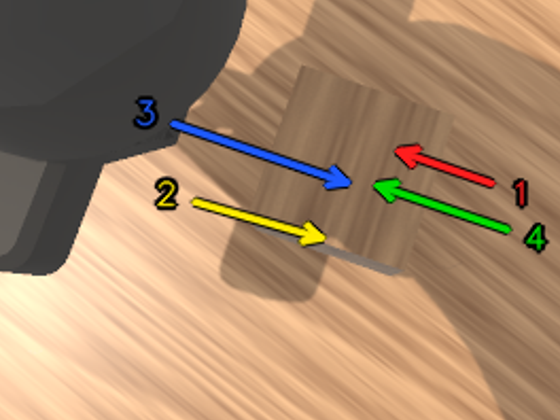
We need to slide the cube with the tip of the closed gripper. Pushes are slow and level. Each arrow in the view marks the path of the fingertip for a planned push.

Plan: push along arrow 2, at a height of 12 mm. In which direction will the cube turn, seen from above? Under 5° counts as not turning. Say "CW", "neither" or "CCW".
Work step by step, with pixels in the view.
The push goes from (195, 202) to (321, 238).
In the view, it goes mostly right.
The center of mass is at (348, 177). Projected to the push's height, it's at (346, 182).
The push's line passes below the center of mass.
Pushing right, below the center of mass, turns it counterclockwise.
Answer: CCW
